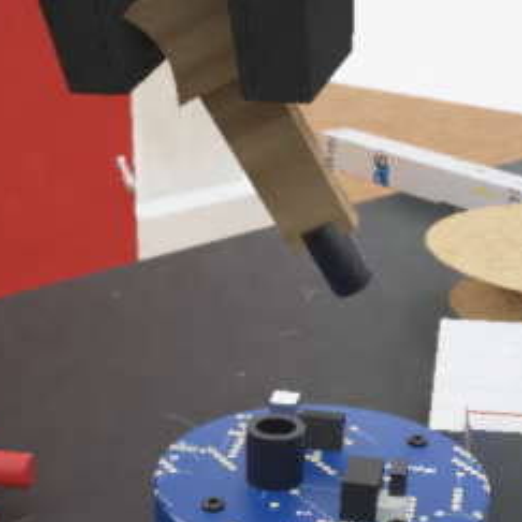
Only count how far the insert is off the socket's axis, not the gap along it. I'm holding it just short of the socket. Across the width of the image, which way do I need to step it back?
To the left.
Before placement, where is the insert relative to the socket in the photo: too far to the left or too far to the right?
It's too far to the right.
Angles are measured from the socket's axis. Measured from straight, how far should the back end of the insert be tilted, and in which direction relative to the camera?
10°, away from the camera
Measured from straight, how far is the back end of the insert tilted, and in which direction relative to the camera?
10°, toward the camera
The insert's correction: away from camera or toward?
Away from the camera.
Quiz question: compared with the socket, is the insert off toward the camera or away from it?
Toward it
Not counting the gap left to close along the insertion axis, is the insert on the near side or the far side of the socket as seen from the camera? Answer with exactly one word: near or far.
near
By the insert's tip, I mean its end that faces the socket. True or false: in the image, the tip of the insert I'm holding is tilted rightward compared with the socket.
True
